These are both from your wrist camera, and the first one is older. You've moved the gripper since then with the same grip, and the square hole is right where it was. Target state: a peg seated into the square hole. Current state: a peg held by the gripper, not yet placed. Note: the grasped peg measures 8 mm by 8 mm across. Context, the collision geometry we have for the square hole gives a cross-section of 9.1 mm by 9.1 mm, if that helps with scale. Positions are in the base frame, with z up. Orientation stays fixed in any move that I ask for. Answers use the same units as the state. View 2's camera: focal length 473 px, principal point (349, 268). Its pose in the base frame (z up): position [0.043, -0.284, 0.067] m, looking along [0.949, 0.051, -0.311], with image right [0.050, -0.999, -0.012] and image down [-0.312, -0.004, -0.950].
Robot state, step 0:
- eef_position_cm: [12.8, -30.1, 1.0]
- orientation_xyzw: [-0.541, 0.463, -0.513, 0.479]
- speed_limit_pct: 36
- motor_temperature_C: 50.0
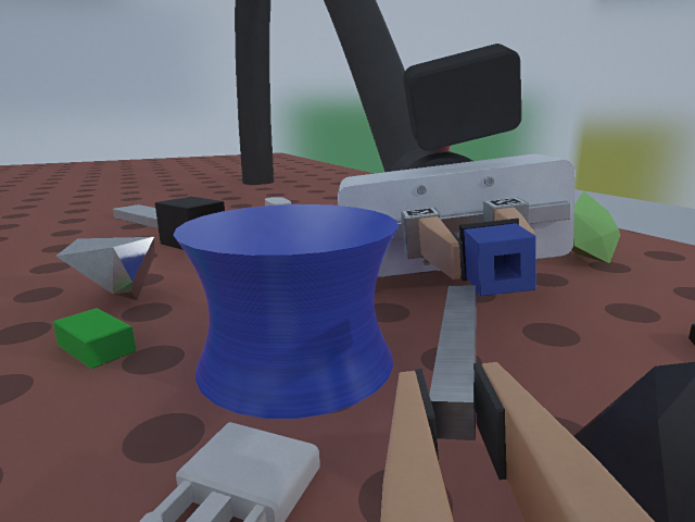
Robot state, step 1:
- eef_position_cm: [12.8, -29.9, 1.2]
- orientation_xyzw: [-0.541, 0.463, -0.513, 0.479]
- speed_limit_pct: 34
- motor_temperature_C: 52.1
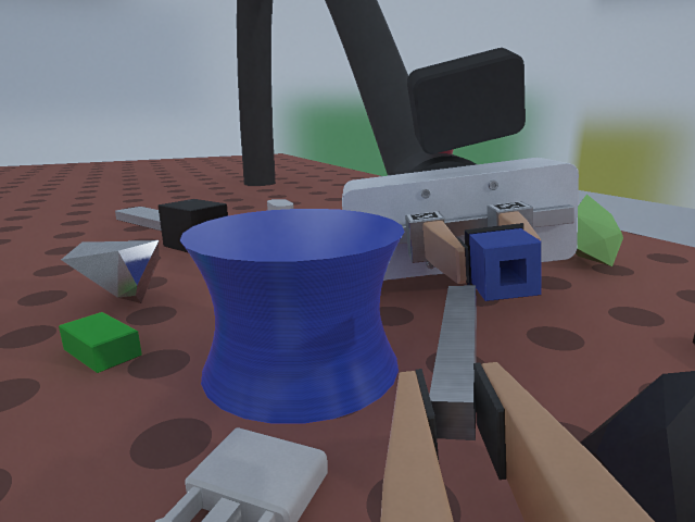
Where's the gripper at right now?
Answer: [12.8, -29.9, 1.2]
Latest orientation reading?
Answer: [-0.541, 0.463, -0.513, 0.479]
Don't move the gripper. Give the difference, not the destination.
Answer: [0.0, 0.0, 0.0]
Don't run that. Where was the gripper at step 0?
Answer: [12.8, -30.1, 1.0]
